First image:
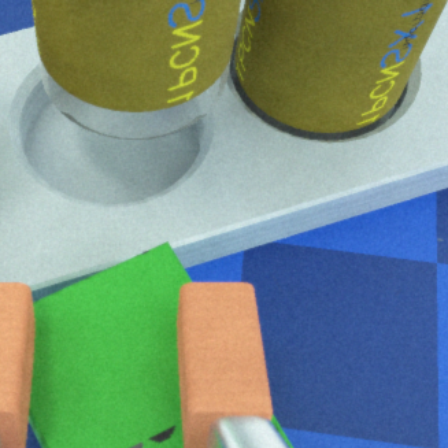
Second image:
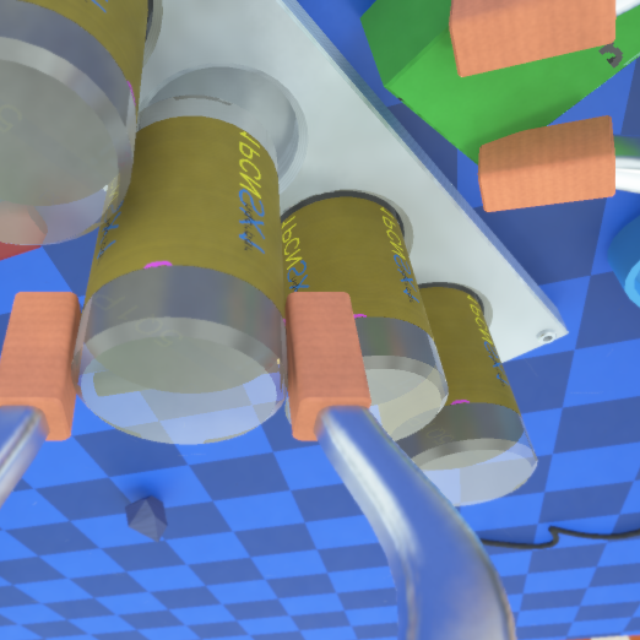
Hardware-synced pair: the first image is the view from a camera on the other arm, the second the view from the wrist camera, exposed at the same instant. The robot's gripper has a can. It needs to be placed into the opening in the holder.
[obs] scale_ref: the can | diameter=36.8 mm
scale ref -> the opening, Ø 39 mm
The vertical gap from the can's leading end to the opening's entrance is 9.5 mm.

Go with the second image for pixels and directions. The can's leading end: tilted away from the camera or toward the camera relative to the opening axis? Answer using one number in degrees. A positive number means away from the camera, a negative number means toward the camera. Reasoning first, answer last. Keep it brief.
If it were straight, the can would be seen about 36° from end-on
It's seen about 37° from end-on
Its tail end leans 37 - 36 = 1° away from the camera, so its leading end points toward the camera
So: -1

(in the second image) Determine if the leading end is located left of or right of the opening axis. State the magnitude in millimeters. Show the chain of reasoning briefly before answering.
Leading end at [196, 162], opening at [218, 147]
Gap along the axis ≈ 9.5 mm
Pushed straight in, it lands at [196, 138]
Its miss has a component of 22.1 px left
Scale that way ≈ 4.18 px/mm
Offset = 22.1 / 4.18 = 5.3 mm
So: Left, 5.3 mm

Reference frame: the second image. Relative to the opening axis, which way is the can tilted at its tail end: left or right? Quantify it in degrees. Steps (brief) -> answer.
Leading end at [196, 162]
50 mm back along its center line: [183, 334]
If it were straight, that would be at [196, 331]
The difference has a component of 13.8 px left
At about 5.55 px/mm, that's 13.8 / 5.55 = 2.5 mm
Its tail end leans asin(2.5 / 50) = 3° that way, so its leading end points right
So: Left, 3 degrees

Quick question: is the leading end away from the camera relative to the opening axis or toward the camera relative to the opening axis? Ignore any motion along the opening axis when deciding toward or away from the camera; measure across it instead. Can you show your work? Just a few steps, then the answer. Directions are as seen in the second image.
The second image: leading end at [196, 162], opening at [218, 147]
The first image: leading end at [134, 73], opening at [111, 118]
Let g be the gap along the axis, d the offset away from the second image's camera, and s the offset to the right in the second image
s ≈ -5.3 mm
In the second image it looks 3.0 mm out along the axis: 0.57 g + 0.82 d + 0.02 s = 3.0
In the first image it looks 4.7 mm across the axis (right is positive): -0.9 d - 0.43 s = 4.7
Solving: g = 9.3 mm, d = -2.7 mm
So: Toward
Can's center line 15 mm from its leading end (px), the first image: [135, 12]
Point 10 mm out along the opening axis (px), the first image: [110, 86]
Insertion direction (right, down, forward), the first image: [0.01, 0.39, 0.92]
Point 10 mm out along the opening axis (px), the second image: [219, 173]
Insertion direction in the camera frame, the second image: [0.00, -0.77, 0.64]
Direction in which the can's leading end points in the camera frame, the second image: [0.05, -0.78, 0.62]
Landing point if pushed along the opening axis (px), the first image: [133, 104]

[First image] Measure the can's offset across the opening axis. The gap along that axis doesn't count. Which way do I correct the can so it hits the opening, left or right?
left
